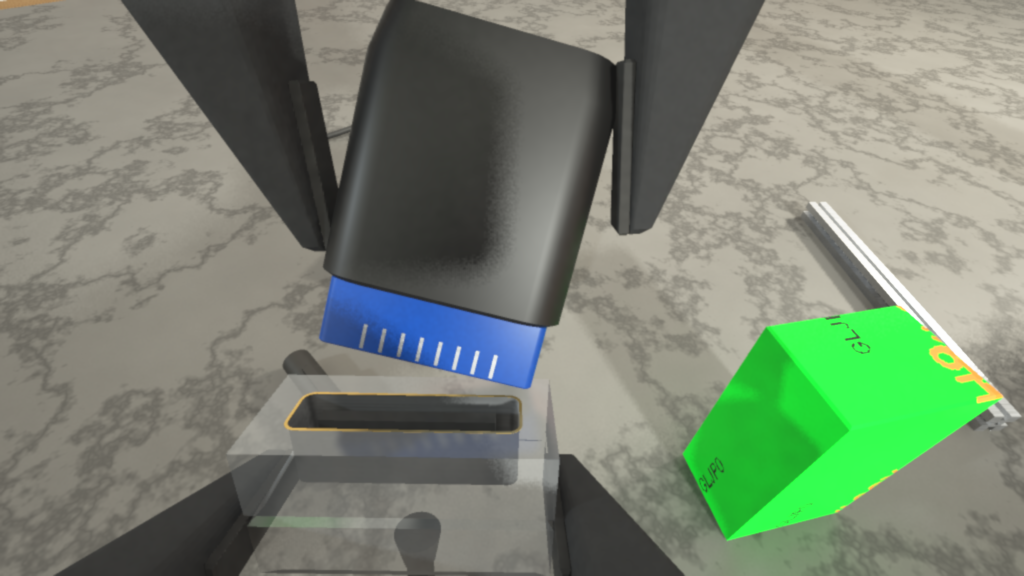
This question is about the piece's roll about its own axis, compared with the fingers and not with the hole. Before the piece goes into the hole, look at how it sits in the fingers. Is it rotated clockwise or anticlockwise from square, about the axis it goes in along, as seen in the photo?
It's rotated anticlockwise from square.
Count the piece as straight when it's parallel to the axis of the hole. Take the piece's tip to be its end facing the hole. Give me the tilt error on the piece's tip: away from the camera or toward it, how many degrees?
Toward the camera, 12°
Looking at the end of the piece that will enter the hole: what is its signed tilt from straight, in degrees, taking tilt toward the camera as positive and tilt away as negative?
12°
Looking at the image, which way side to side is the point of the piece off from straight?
Left
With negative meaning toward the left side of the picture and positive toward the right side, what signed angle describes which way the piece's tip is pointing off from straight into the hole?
-16°
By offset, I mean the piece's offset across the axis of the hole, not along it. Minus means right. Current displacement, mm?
-4 mm
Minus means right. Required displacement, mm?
4 mm
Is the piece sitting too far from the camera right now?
Yes
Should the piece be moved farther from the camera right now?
No
